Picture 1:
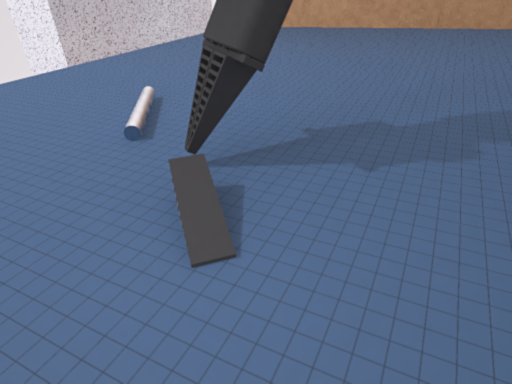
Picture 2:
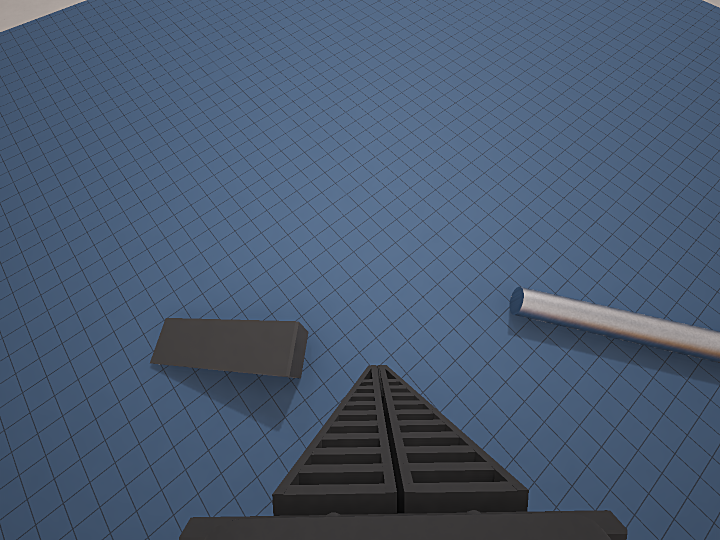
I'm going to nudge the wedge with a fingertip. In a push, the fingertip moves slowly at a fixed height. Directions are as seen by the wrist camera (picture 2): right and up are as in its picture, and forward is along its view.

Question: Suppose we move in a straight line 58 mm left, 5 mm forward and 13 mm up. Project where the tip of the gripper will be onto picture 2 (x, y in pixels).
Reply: [281, 348]

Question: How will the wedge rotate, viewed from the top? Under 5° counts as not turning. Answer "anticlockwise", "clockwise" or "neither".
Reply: neither
